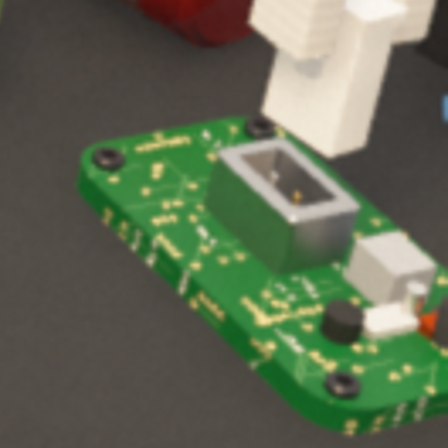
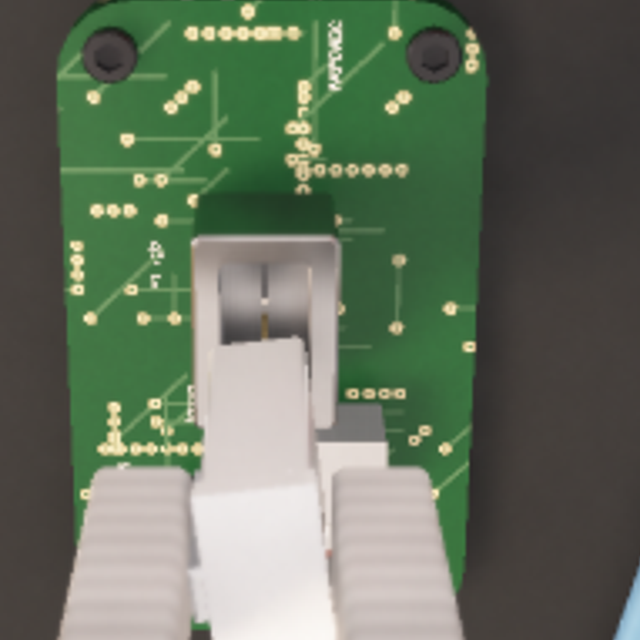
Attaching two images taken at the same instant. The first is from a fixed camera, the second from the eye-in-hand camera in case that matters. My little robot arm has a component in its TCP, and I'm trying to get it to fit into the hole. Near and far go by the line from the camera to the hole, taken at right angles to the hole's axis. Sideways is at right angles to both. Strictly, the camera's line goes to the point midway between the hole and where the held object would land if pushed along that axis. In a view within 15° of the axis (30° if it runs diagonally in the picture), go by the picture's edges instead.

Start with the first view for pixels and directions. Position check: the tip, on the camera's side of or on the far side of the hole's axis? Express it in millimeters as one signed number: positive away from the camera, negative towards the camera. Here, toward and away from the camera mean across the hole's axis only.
-1.5
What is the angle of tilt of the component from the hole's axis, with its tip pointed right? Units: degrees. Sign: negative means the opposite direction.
2
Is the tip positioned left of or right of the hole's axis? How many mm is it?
Right, 1.6 mm
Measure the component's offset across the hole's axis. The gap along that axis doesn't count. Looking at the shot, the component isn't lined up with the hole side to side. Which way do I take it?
Left
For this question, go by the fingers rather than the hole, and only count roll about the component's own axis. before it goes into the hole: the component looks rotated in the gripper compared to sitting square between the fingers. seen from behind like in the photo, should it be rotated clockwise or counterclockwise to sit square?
clockwise
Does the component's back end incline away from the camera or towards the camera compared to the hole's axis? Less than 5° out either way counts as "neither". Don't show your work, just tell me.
neither
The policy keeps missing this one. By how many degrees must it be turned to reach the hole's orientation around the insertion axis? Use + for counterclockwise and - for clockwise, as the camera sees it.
-7°
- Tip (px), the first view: x=312, y=129
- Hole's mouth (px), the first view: x=288, y=177
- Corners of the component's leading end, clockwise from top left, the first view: x=260, y=112, x=297, y=101, x=365, y=146, x=328, y=158
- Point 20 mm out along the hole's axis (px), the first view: x=317, y=75
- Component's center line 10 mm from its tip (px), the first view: x=326, y=76
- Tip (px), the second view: x=266, y=415
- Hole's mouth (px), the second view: x=265, y=336
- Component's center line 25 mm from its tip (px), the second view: x=267, y=585
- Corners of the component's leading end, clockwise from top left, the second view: x=208, y=345, x=303, y=334, x=322, y=484, x=230, y=494
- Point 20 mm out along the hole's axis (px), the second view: x=266, y=450
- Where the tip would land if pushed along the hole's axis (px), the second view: x=265, y=356
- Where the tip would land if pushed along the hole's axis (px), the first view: x=296, y=184
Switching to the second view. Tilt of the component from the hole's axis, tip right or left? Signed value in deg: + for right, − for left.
0
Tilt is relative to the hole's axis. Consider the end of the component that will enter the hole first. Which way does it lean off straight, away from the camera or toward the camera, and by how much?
Away from the camera, 2°
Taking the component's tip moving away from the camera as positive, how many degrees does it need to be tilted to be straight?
-2°
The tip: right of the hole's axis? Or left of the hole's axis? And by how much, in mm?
0.0 mm
